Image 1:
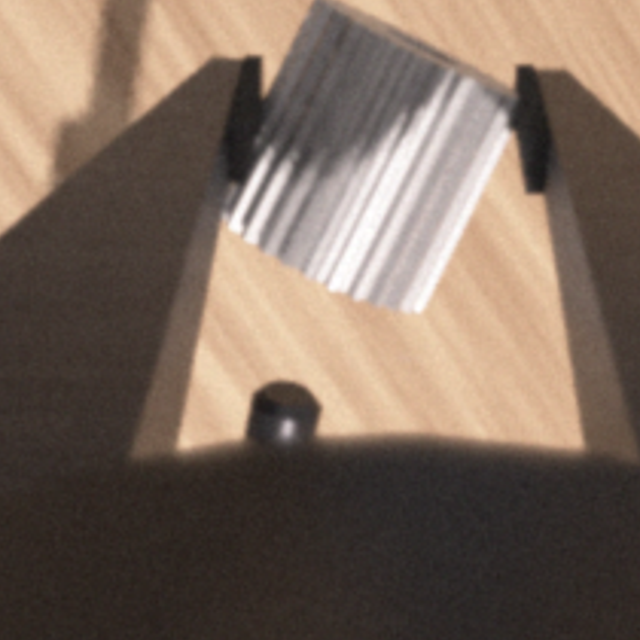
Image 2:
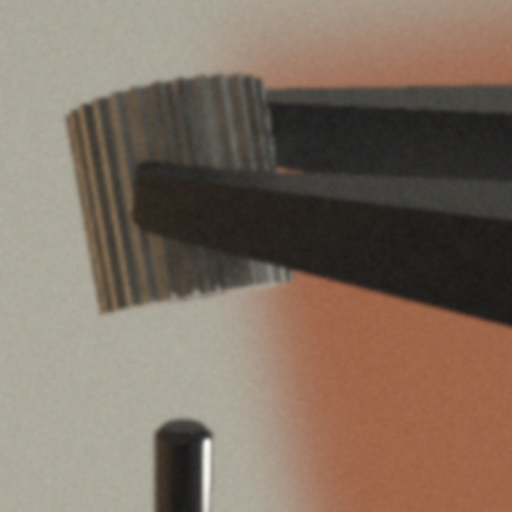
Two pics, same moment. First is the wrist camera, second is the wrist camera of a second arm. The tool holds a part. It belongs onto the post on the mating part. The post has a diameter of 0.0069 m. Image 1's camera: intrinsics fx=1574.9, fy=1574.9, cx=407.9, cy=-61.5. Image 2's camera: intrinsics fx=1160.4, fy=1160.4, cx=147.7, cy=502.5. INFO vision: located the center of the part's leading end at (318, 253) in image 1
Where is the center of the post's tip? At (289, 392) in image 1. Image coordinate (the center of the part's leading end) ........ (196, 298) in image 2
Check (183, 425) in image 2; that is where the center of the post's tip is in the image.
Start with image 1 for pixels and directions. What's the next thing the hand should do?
Tilt the part's tail end 15 degrees left and 11 degrees closer to the camera, pivoting on its leading end. Shift the part 1.3 mm farther from the camera. Then push it straight on.
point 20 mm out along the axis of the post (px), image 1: (330, 196)
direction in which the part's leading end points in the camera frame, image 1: [-0.45, 0.90, 0.01]
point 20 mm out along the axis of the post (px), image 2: (185, 251)
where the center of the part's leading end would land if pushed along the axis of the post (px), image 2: (194, 425)
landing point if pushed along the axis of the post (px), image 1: (287, 399)
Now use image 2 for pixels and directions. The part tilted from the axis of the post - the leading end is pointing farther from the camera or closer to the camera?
closer
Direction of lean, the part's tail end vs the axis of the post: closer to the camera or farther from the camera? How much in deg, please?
farther, 15 degrees
